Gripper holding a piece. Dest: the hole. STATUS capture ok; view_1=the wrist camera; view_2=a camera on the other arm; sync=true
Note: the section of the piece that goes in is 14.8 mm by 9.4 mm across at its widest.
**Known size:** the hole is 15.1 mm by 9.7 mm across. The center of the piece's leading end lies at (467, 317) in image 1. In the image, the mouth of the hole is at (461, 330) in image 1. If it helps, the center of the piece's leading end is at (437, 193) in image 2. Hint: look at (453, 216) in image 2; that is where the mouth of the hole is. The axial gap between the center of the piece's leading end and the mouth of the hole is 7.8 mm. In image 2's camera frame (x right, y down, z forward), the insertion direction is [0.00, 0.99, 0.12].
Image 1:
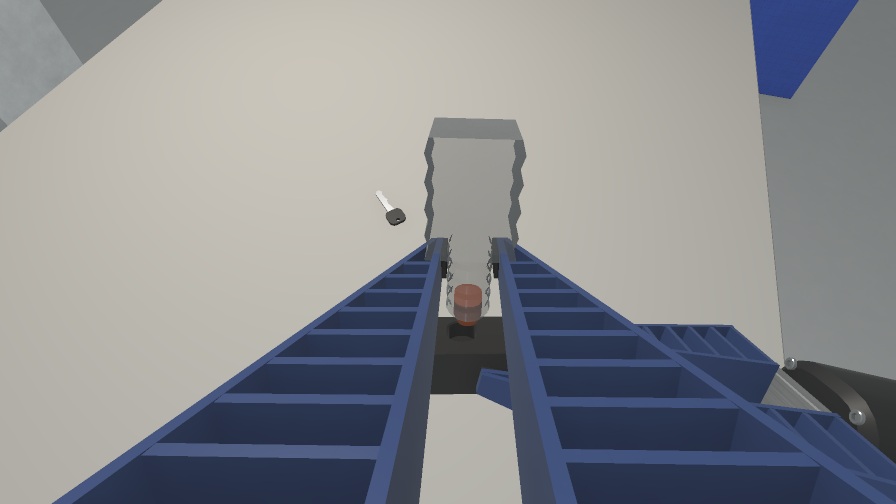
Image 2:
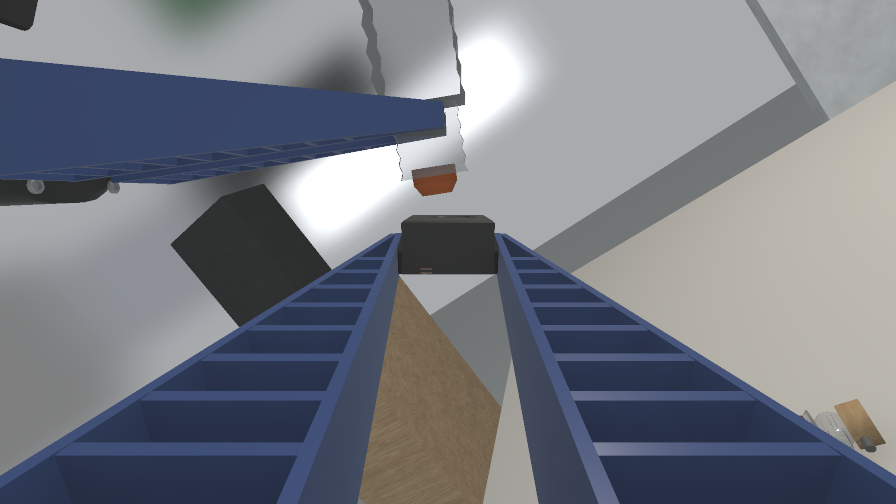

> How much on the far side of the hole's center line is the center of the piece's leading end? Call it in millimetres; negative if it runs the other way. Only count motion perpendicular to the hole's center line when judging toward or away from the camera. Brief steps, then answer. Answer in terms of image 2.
Image 2: tip at (437, 193), hole at (453, 216)
Image 1: tip at (467, 317), hole at (461, 330)
Let g be the gap along the axis, d the offset away from image 2's camera, and s the offset to the right in image 2
s ≈ -5.5 mm
In image 2 it looks 7.7 mm out along the axis: 1.0 g + 0.05 d = 7.7
In image 1 it looks 1.9 mm across the axis (right is positive): -1.0 d - 0.02 s = 1.9
Solving: g = 7.8 mm, d = -1.8 mm
So: -1.8
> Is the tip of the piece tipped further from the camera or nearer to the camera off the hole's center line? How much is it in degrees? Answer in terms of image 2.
2° further
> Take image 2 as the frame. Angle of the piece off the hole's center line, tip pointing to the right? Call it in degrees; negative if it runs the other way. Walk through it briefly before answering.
Tip at (437, 193)
50 mm back along its center line: (413, 39)
If it were straight, that would be at (436, 39)
The difference has a component of 23.5 px to the left
At about 3.09 px/mm, that's 23.5 / 3.09 = 7.6 mm
Its tail end leans asin(7.6 / 50) = 9° that way, so its tip points to the right
So: 9
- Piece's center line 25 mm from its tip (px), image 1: (469, 252)
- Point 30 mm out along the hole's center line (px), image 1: (460, 251)
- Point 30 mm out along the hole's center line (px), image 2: (453, 127)
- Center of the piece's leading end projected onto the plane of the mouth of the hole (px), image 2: (437, 217)
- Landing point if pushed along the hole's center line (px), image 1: (467, 337)
